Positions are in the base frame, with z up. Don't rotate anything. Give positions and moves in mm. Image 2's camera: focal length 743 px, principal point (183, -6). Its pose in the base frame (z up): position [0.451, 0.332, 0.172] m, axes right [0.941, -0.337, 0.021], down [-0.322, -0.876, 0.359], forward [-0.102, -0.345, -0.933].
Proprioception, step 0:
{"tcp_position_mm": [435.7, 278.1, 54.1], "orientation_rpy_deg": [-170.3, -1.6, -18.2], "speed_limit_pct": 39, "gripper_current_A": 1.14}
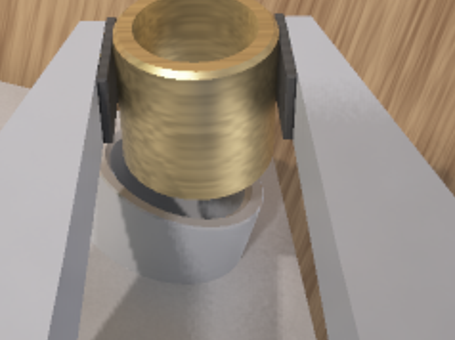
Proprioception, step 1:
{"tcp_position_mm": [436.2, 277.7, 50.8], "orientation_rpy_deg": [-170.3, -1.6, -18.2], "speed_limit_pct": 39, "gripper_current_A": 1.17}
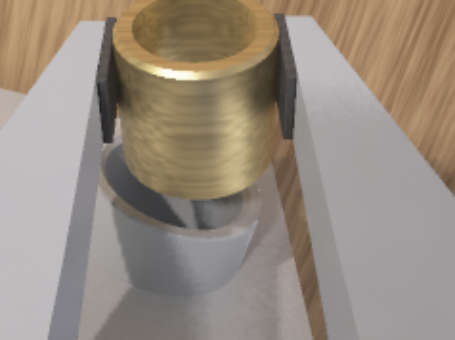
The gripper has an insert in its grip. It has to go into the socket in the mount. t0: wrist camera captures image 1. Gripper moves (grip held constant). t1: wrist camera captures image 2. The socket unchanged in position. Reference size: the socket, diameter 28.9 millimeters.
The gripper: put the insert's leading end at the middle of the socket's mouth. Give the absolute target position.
[428.3, 267.1, 42.7]

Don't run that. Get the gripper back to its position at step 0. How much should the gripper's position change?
[-0.5, 0.4, 3.3]
